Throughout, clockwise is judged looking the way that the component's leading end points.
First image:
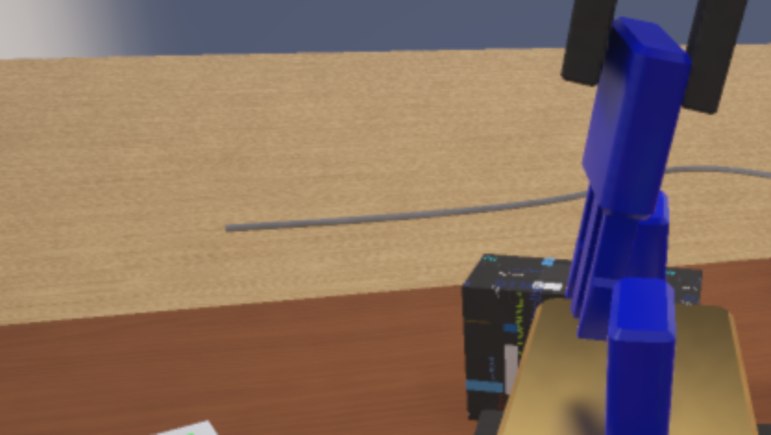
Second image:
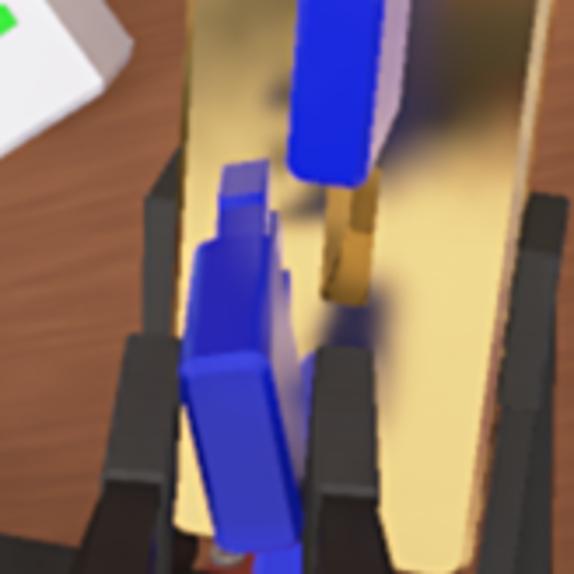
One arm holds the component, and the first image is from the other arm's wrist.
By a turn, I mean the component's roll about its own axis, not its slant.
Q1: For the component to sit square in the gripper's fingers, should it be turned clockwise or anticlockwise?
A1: Clockwise

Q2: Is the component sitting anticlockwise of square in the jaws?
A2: Yes
